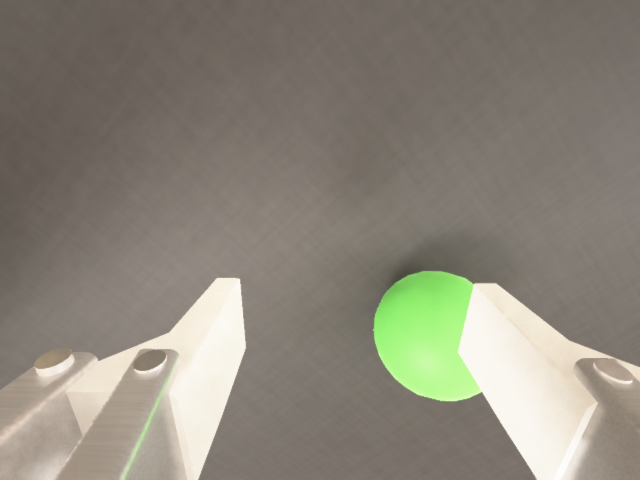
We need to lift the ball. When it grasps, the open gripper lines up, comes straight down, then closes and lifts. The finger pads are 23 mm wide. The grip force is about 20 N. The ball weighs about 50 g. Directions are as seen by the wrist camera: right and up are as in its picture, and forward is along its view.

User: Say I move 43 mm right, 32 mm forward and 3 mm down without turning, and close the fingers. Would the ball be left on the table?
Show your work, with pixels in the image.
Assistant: Open fingertips: [376, 301] and [536, 304]
Their height above the table: 38 mm
Way in: clear.
The fingers overlap it by 14 mm from their tips.
They meet a corner or a slope.
That's too steep for friction to hold.
Answer: Yes
